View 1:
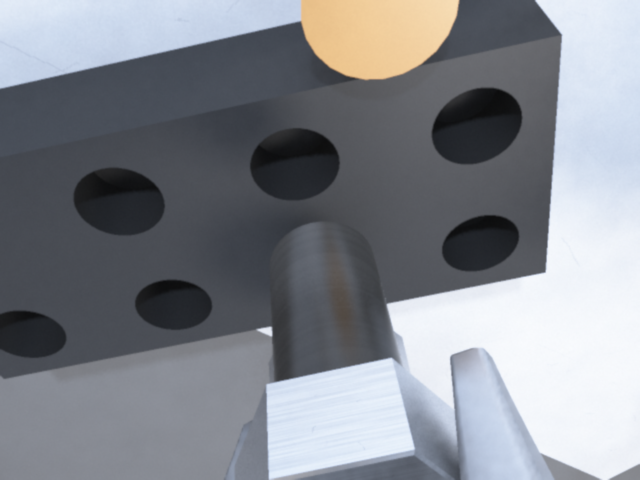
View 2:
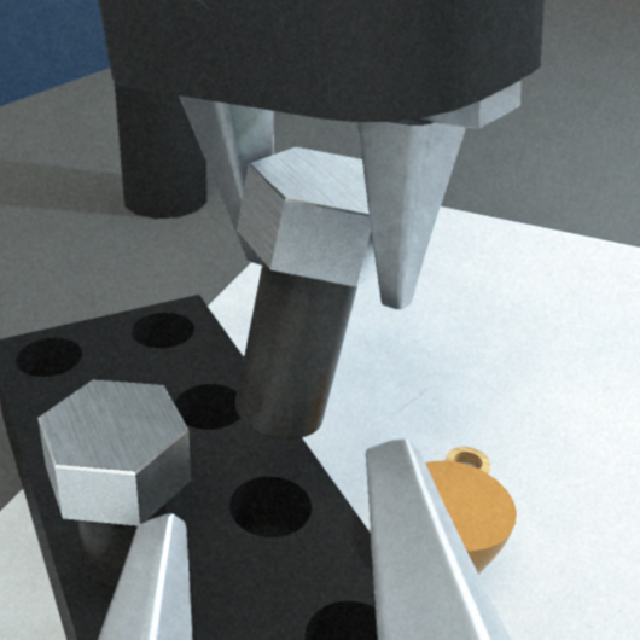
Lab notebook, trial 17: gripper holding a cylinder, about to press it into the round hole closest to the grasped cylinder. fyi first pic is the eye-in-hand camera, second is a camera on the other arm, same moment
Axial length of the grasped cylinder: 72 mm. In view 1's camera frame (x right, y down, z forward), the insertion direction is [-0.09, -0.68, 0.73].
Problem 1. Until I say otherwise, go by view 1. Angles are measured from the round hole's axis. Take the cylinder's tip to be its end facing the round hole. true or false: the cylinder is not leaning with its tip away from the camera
false
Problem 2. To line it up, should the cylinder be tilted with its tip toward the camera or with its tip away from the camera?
Tilt it 9° with its tip toward the camera.
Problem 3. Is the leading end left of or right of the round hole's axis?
Right
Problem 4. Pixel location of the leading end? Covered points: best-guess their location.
[321, 263]
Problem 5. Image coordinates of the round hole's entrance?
[295, 166]
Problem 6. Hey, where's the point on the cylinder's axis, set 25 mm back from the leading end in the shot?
[332, 332]
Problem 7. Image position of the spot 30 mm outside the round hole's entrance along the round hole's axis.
[303, 237]
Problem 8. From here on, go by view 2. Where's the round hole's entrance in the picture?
[270, 505]
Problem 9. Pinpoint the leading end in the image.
[278, 413]
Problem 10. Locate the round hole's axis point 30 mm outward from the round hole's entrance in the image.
[272, 432]
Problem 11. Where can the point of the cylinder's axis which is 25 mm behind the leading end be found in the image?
[295, 339]
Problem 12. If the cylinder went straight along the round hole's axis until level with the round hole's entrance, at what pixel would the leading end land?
[275, 514]
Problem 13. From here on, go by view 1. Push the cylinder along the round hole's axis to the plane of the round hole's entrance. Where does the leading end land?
[308, 163]
